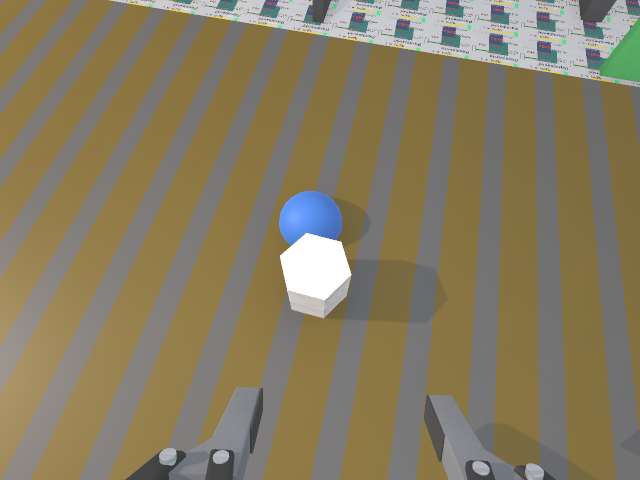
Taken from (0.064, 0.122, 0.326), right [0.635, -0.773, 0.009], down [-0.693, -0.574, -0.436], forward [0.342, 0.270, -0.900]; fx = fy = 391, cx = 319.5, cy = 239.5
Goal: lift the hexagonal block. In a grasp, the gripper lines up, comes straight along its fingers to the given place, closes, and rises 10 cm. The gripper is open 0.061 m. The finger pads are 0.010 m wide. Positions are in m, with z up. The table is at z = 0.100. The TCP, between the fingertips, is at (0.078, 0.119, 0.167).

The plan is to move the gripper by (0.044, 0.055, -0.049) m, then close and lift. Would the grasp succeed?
Yes

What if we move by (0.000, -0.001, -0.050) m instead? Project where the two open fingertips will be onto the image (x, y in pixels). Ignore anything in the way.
(276, 407) and (400, 412)

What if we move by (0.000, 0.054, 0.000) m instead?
(167, 310) and (314, 316)

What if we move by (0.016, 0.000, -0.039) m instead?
(295, 378) and (422, 383)

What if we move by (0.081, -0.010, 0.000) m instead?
(404, 261) and (543, 267)
